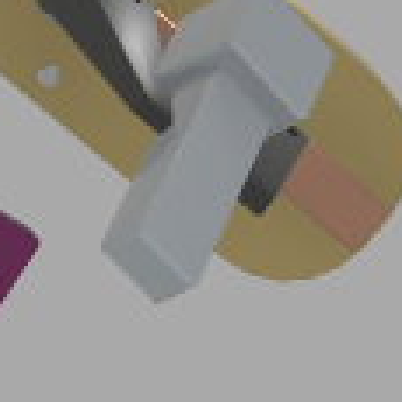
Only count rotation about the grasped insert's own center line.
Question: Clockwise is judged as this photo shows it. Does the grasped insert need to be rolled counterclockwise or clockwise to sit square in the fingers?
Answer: counterclockwise
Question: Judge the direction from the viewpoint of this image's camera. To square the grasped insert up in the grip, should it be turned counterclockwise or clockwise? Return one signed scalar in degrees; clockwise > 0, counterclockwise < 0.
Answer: -11.1
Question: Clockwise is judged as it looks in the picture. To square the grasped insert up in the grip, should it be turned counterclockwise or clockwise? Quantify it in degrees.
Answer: counterclockwise, 11.1°
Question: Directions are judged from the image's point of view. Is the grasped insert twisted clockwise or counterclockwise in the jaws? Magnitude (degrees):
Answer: clockwise, 11.1°
